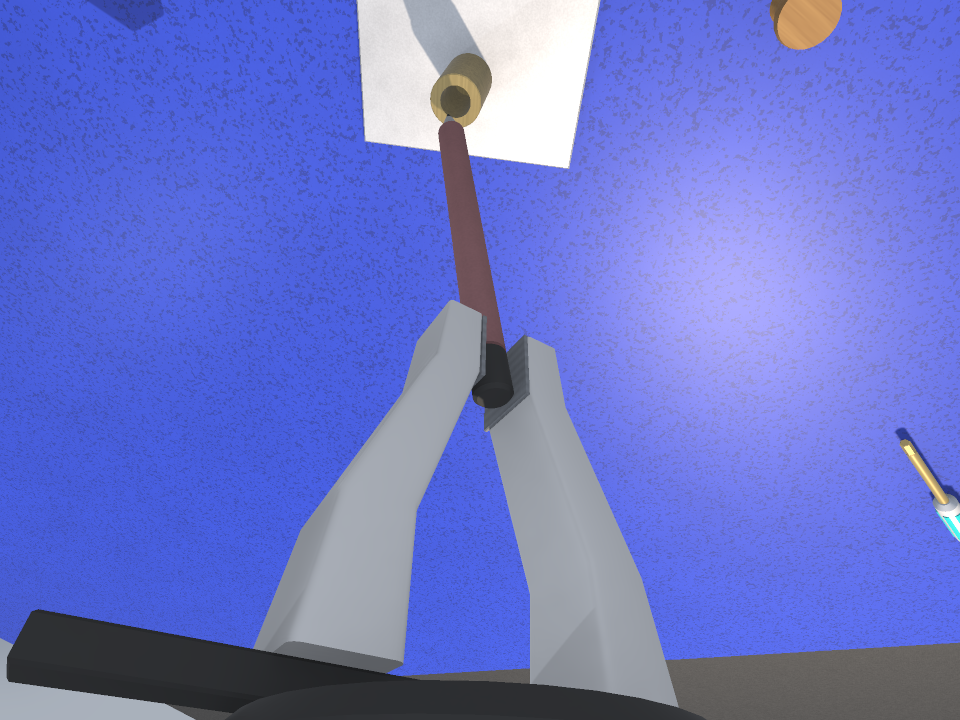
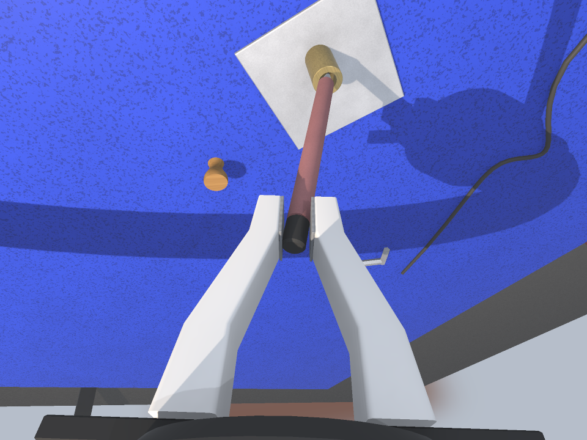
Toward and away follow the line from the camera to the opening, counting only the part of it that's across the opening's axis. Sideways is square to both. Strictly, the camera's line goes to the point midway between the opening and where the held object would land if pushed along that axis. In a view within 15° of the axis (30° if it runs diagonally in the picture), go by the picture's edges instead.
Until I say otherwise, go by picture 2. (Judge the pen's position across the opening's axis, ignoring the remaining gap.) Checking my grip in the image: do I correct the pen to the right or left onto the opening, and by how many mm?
Left, 2 mm

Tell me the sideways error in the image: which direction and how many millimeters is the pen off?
Right, 2 mm

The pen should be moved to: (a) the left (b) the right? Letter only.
a

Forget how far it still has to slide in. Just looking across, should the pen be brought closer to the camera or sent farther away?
farther away

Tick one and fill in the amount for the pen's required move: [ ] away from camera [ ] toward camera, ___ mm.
Away from camera, 6 mm

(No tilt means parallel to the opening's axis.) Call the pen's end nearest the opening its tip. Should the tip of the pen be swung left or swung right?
It should be swung left.

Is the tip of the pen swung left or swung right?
It's swung right.

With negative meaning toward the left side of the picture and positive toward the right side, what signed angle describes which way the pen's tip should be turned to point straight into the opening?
-16°
